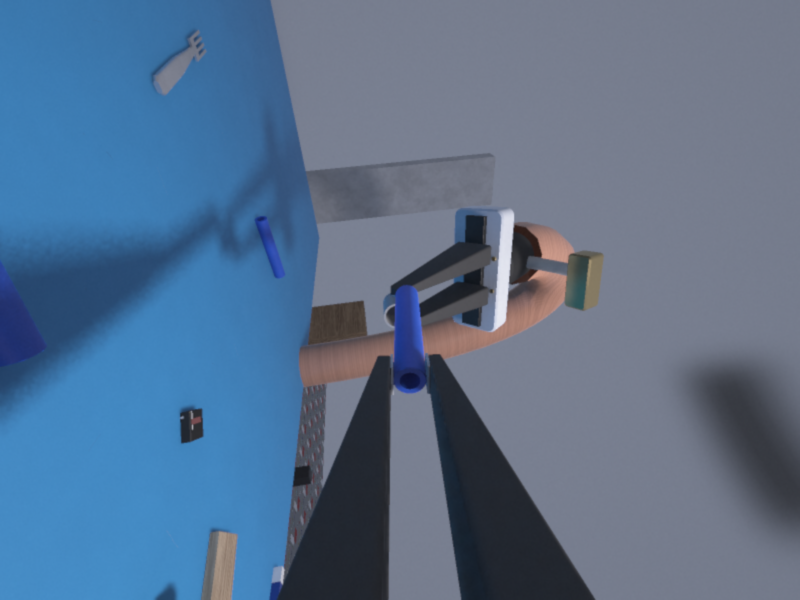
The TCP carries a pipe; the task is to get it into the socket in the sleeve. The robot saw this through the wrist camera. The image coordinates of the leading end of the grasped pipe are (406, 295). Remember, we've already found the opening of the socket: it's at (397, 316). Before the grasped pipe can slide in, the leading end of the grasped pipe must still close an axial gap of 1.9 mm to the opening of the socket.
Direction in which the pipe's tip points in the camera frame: [0.00, -0.44, 0.90]

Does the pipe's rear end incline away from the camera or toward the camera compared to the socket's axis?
Away

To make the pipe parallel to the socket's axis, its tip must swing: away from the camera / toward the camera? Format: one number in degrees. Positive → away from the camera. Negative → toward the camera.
5
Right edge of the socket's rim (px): (408, 313)
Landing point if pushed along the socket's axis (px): (406, 294)
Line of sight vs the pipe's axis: 25 deg

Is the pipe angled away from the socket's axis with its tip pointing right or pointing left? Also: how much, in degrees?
5 deg right

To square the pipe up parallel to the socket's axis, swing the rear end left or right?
Right

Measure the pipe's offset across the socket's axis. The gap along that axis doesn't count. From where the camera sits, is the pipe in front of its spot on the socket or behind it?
in front

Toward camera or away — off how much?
15.3 mm toward the camera.
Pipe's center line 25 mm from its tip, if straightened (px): (410, 307)

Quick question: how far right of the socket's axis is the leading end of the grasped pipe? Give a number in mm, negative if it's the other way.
10.2
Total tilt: 7 deg
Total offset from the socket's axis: 18.3 mm
